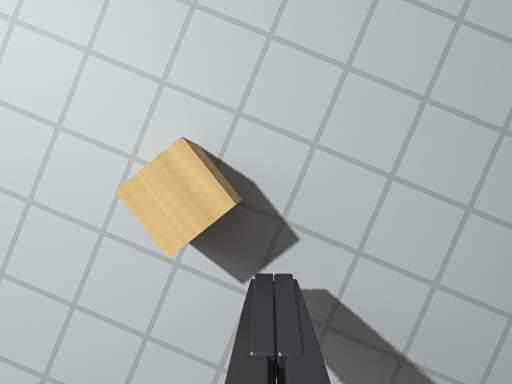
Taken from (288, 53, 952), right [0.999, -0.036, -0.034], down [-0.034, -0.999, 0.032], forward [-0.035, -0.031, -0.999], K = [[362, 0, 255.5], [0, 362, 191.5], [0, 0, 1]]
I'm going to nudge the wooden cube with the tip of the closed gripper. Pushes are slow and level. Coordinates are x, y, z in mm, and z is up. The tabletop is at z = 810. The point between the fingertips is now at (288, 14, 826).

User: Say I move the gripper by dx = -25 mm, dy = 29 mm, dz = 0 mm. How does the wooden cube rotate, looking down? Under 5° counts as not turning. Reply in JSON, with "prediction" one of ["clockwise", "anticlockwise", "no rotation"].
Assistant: {"prediction": "no rotation"}

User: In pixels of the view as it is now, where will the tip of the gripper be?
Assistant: (198, 211)
